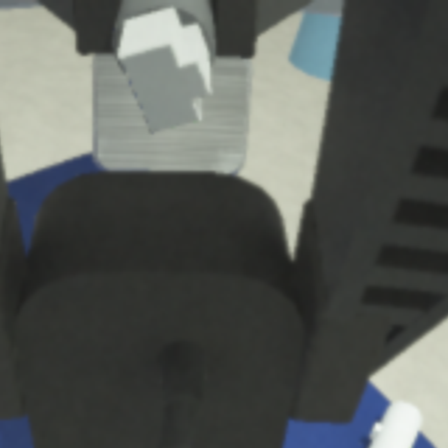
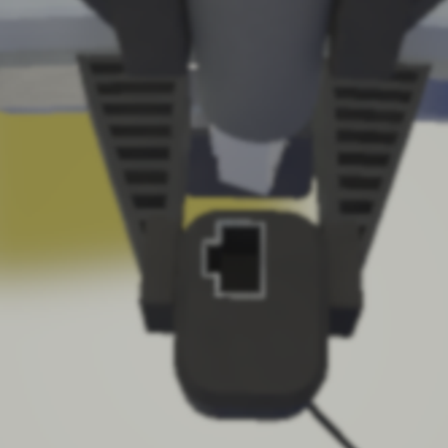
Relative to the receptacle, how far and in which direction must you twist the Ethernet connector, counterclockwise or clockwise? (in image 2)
Twist it 19° counterclockwise.
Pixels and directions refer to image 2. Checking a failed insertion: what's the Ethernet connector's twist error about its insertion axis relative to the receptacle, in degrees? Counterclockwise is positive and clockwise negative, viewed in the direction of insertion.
-19°
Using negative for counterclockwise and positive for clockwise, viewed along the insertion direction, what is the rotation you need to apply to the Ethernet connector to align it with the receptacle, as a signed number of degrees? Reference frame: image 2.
-19°
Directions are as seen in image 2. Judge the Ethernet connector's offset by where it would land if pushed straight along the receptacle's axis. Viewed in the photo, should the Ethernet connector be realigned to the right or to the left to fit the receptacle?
Left
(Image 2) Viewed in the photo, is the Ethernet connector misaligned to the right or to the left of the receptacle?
Right
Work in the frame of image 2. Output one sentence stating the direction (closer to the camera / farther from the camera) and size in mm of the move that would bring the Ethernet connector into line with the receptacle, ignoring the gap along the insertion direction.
Move it 7.0 mm closer to the camera.
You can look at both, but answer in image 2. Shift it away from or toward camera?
Toward
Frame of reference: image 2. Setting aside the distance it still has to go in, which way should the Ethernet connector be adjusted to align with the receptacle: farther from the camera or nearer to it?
Nearer
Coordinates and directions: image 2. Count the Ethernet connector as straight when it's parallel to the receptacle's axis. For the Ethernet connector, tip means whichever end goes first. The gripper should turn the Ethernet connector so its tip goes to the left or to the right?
So the tip goes to the left.
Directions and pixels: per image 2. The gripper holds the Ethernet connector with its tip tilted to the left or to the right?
The tip is tilted to the right.
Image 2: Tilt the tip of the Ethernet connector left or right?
Left
